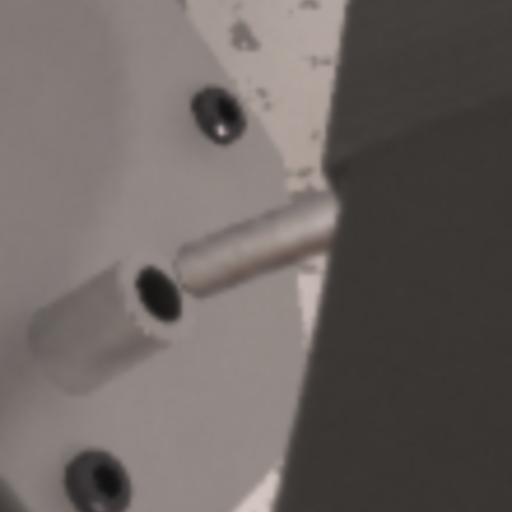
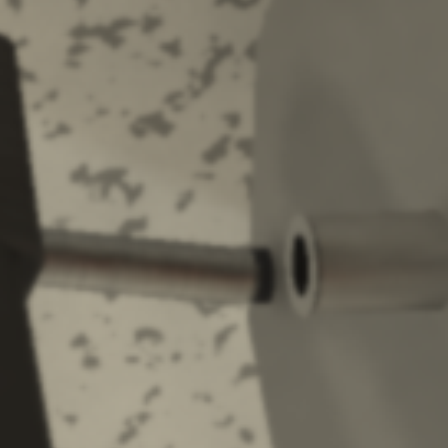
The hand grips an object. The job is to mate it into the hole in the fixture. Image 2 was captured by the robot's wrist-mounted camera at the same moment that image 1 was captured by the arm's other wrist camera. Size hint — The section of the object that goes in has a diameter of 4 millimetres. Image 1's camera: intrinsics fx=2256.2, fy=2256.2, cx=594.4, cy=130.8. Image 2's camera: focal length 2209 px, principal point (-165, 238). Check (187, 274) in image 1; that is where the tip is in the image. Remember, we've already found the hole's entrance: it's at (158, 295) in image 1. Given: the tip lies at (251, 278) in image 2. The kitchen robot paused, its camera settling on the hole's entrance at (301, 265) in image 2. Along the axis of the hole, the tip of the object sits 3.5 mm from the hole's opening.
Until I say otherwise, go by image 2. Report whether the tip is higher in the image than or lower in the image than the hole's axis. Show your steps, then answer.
Tip at (251, 278), hole at (301, 265)
Gap along the axis ≈ 3.5 mm
Pushed straight in, it lands at (302, 276)
Its miss has a component of 10.7 px toward the bottom of the picture
Scale that way ≈ 14.68 px/mm
Offset = 10.7 / 14.68 = 0.7 mm
=> Lower
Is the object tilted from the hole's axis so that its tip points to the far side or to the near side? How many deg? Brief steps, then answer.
If it were straight, the object would be seen about 75° from end-on
It's seen about 69° from end-on
Its tail end leans 75 - 69 = 6° to the near side, so its tip points to the far side
=> Far side, 6°
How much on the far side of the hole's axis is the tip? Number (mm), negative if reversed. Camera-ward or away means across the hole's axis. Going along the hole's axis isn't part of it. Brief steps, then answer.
Image 2: tip at (251, 278), hole at (301, 265)
Image 1: tip at (187, 274), hole at (158, 295)
Let g be the gap along the axis, d the offset away from image 2's camera, and s the offset downward in image 2
s ≈ 0.7 mm
In image 2 it looks 3.3 mm out along the axis: 0.96 g + 0.28 d = 3.3
In image 1 it looks -0.2 mm across the axis (down is positive): -0.91 d - 0.41 s = -0.2
Solving: g = 3.5 mm, d = -0.1 mm
=> -0.1
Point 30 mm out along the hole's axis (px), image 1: (489, 95)
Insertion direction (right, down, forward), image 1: [-0.78, 0.45, 0.43]
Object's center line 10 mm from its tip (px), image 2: (110, 263)
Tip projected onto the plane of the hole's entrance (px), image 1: (152, 296)
